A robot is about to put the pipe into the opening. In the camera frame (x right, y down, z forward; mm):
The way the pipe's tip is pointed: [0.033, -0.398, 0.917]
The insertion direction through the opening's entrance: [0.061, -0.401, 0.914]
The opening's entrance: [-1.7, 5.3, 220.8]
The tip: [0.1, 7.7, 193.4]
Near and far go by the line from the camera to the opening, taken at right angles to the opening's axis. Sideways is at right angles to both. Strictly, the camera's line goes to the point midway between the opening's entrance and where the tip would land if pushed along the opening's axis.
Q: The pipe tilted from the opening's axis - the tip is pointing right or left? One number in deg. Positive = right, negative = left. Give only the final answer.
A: -2
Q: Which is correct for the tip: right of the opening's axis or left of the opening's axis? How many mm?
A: 2 mm right
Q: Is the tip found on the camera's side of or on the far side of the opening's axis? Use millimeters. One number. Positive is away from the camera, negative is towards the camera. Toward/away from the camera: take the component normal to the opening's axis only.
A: -9
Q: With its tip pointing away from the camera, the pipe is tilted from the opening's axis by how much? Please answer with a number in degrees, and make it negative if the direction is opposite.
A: 0
